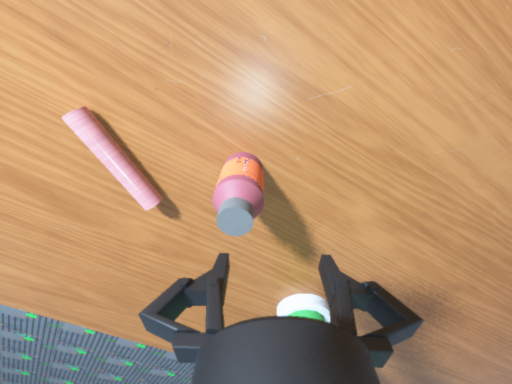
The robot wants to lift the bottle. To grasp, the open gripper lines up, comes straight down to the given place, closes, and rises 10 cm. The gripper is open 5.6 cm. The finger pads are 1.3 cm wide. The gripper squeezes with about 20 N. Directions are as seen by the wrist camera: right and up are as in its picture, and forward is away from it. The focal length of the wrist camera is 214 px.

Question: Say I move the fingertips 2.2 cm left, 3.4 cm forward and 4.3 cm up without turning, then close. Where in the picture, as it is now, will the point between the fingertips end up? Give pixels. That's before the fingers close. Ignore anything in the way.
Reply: (242, 191)

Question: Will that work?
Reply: No.

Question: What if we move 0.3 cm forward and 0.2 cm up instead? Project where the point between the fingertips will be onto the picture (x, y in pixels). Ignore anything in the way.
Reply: (273, 256)

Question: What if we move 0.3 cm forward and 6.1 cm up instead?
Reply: (273, 164)

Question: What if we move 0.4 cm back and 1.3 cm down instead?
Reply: (274, 285)

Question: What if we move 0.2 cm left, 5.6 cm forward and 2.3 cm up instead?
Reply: (266, 214)

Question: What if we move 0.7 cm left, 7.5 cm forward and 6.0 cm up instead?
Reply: (260, 174)

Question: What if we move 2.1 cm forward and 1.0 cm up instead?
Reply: (271, 237)

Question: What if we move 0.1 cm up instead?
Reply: (273, 259)

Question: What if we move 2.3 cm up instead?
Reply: (274, 224)
